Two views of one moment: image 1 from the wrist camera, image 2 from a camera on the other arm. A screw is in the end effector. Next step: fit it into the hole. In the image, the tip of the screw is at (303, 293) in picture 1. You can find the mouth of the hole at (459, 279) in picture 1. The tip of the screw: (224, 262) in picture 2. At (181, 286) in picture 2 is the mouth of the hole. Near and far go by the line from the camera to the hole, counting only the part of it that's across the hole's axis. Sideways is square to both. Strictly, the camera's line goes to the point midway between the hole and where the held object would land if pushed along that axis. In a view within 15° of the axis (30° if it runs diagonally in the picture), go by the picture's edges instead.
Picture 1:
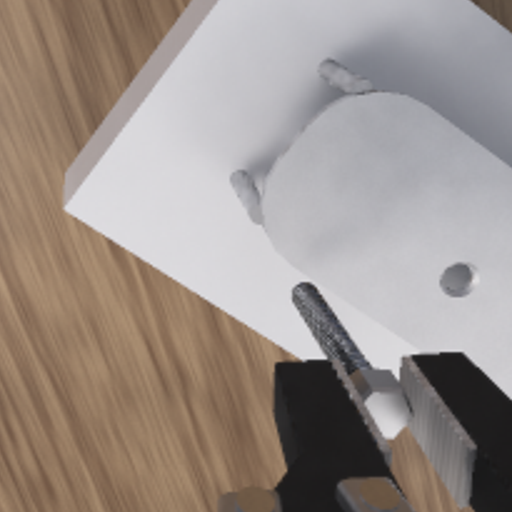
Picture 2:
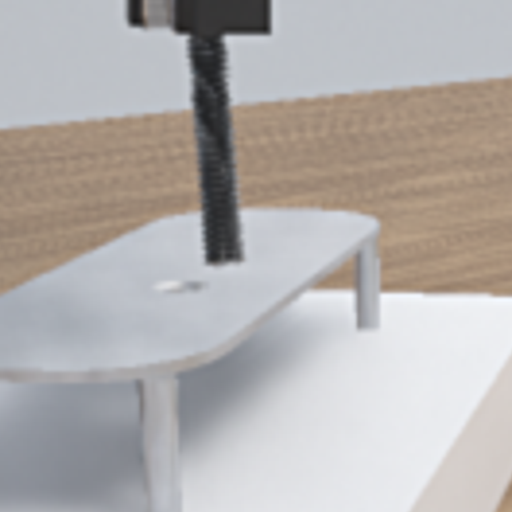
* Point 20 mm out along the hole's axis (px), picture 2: (174, 163)
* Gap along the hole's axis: 11 mm
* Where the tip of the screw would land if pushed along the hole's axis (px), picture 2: (228, 342)
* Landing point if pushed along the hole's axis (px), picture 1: (288, 266)
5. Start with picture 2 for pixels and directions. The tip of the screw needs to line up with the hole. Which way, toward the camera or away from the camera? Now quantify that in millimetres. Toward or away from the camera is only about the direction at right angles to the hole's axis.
Away, 39 mm
